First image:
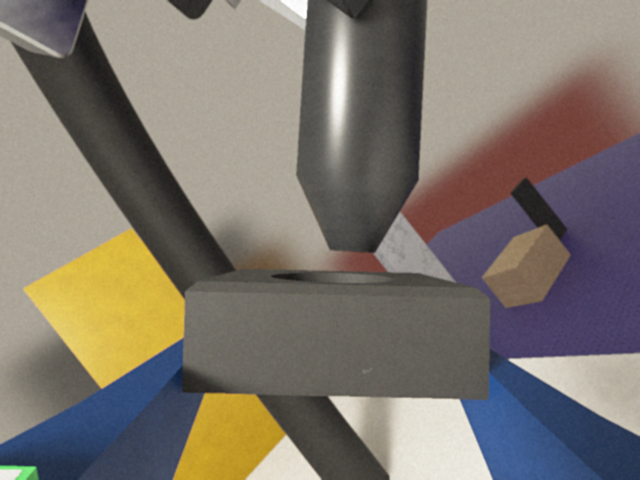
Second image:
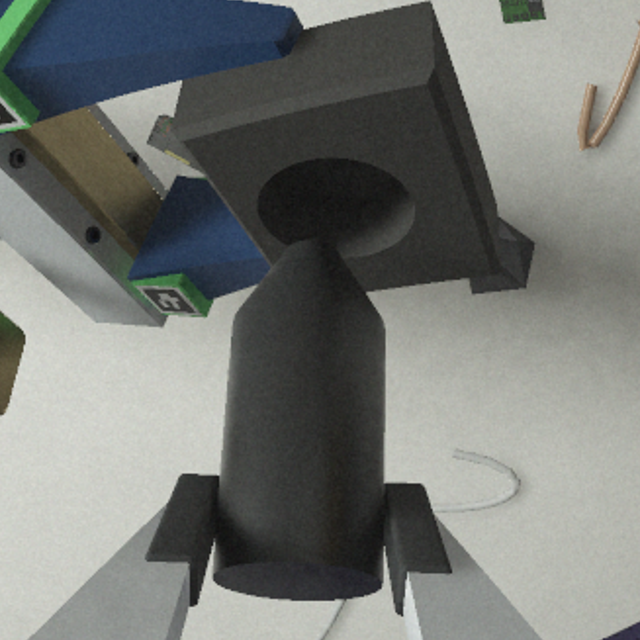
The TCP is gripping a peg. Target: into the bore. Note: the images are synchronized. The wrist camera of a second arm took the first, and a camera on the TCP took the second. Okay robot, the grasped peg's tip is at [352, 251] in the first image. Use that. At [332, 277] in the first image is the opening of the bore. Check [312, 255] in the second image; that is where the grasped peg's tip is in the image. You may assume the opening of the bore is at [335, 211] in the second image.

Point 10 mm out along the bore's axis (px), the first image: [333, 238]
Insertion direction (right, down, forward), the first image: [-0.02, 1.00, -0.02]
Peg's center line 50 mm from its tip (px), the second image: [301, 488]
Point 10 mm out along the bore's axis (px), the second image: [333, 250]
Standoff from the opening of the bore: 6.7 mm
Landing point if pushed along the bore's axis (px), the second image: [314, 230]
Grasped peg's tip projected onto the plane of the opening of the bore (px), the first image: [351, 279]

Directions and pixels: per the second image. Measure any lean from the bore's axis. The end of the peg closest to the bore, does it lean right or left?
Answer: It leans left.

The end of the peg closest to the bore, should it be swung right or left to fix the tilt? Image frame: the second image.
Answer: It should be swung right.

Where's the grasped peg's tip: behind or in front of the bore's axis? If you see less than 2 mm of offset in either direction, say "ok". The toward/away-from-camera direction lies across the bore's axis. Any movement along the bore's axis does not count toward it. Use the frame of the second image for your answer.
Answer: Behind

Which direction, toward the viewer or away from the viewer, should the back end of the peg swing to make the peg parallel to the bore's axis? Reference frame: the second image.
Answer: Toward

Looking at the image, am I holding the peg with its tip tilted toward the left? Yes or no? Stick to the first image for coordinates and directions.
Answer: Yes

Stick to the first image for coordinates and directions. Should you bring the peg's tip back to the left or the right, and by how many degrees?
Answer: The right, 2.0°
